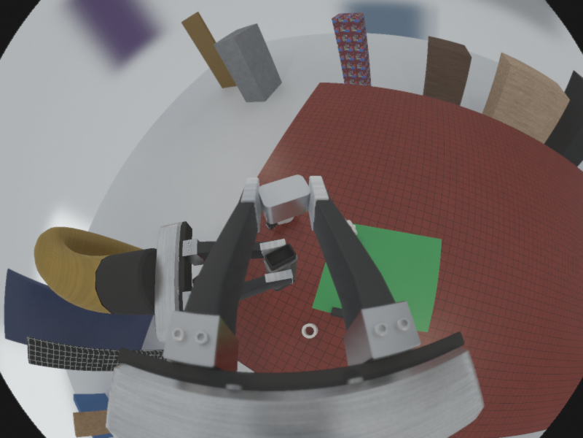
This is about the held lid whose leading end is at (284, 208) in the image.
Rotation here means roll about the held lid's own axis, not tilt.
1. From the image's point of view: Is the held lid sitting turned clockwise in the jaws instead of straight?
no
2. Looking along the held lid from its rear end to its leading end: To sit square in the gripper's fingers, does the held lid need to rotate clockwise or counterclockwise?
clockwise
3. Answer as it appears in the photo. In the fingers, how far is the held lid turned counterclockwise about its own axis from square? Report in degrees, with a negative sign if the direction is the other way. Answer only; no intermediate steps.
+20
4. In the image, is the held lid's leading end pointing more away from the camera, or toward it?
away
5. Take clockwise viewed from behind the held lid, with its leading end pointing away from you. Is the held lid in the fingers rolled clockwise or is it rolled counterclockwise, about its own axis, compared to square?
counterclockwise
